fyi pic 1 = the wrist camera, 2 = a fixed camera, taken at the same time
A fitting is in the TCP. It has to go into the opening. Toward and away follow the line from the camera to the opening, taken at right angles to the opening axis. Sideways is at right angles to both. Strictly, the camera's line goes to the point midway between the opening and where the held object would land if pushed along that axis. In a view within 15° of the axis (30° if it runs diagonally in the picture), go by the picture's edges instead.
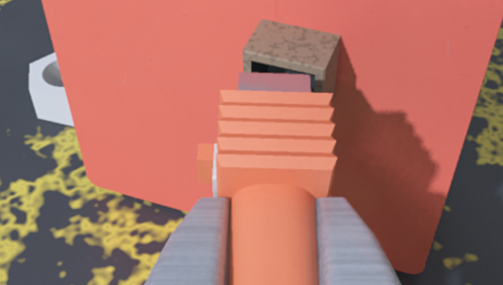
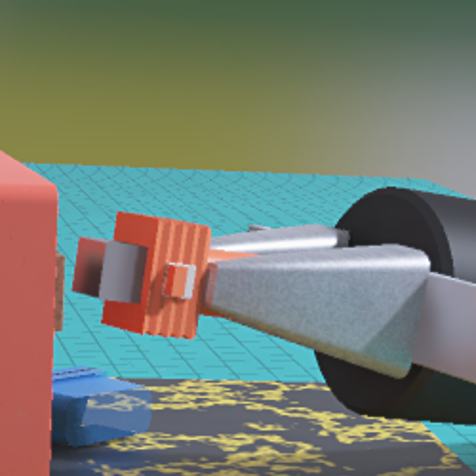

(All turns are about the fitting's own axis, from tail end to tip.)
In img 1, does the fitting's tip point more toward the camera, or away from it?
away
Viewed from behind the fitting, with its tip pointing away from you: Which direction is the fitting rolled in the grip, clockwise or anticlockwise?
clockwise
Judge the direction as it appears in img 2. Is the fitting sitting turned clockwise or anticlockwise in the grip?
anticlockwise
